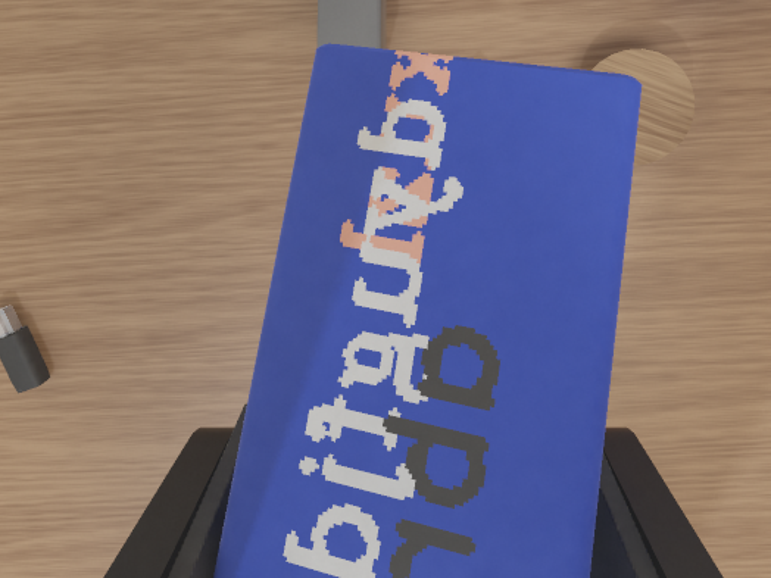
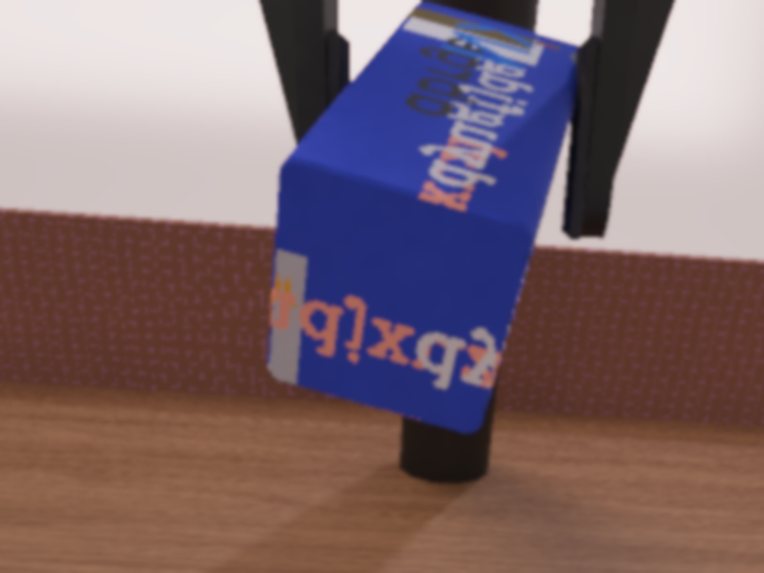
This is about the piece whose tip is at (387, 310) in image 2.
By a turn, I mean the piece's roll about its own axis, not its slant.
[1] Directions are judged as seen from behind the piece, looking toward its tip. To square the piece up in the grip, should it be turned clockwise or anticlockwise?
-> clockwise
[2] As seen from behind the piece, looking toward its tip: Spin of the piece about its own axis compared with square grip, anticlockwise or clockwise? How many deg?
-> 10 degrees anticlockwise
